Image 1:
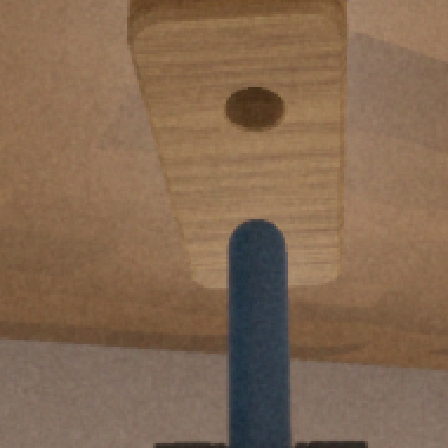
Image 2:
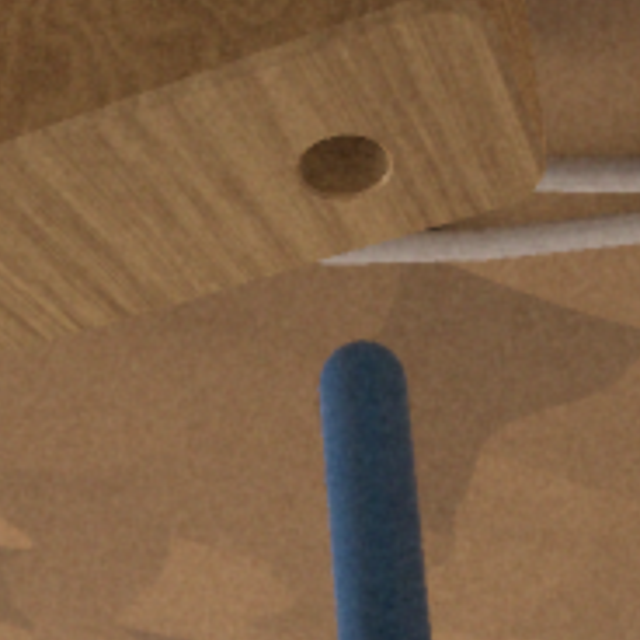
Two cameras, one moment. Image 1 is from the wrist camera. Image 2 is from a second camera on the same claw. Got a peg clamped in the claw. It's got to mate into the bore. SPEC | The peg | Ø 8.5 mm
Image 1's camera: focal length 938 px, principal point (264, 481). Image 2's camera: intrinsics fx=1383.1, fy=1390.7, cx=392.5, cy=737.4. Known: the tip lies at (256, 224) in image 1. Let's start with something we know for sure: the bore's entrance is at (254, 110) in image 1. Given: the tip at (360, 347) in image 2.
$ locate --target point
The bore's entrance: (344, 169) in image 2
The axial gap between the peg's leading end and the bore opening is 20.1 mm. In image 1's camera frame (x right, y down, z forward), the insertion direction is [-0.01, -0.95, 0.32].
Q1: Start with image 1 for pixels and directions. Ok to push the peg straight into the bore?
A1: Yes. It's lined up and straight, so slide it straight in.
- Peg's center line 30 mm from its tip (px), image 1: (259, 415)
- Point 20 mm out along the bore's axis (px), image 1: (255, 223)
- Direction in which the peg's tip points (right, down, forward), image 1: [-0.02, -0.95, 0.32]
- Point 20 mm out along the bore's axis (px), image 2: (359, 345)
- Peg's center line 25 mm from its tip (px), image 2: (380, 589)
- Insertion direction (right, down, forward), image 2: [-0.08, -0.96, 0.27]
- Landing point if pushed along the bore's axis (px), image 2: (345, 170)
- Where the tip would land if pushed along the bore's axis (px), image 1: (255, 110)
